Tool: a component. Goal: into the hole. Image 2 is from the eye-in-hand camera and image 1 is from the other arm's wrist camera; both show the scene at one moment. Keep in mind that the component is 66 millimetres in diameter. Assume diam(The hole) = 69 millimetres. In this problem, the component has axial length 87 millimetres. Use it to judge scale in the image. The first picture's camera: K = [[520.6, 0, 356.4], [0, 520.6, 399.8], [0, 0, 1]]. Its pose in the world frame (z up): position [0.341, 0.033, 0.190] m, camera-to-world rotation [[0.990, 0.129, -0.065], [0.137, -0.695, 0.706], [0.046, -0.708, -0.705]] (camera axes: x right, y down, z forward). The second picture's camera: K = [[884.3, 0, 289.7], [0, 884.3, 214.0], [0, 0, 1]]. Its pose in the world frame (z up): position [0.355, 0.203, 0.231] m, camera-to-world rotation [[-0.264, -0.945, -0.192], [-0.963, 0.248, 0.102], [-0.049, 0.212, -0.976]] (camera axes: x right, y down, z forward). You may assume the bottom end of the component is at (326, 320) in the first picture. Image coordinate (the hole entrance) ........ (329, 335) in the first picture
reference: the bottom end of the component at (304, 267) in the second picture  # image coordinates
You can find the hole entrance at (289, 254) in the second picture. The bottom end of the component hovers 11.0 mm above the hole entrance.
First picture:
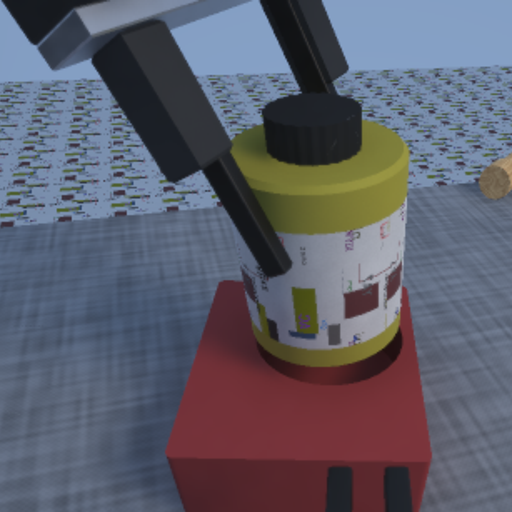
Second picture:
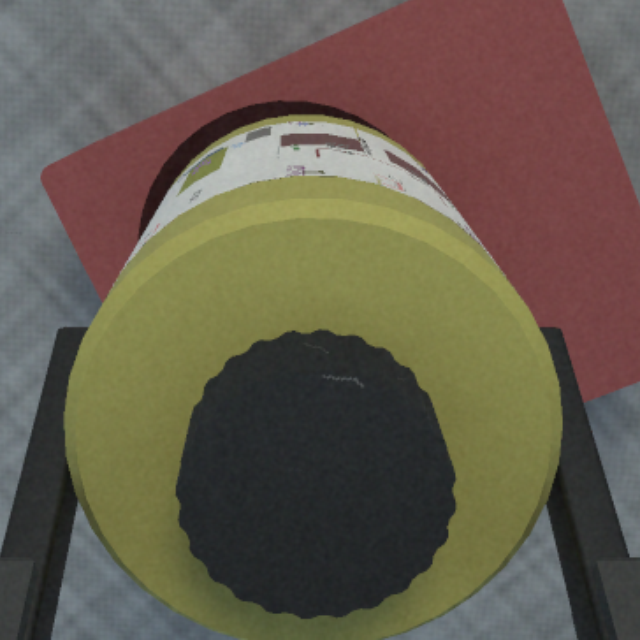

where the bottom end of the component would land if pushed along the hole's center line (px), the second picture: (306, 254)
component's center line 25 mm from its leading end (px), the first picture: (323, 272)
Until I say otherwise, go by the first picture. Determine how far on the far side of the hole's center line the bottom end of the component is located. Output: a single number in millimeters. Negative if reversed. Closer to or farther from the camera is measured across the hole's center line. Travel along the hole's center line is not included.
-3.4
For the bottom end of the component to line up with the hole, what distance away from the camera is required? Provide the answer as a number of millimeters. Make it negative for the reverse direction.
3.4
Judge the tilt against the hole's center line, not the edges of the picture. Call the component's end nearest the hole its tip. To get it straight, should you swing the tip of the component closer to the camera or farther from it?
closer
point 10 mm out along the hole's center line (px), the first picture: (330, 317)
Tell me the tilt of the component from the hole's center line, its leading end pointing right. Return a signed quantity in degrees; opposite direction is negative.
3
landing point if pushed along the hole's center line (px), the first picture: (326, 339)
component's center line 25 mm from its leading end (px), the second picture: (306, 309)
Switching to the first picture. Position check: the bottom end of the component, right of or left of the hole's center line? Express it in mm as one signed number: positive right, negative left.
-1.6
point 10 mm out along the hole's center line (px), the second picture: (286, 265)
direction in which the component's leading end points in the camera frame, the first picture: [0.01, 0.69, 0.73]
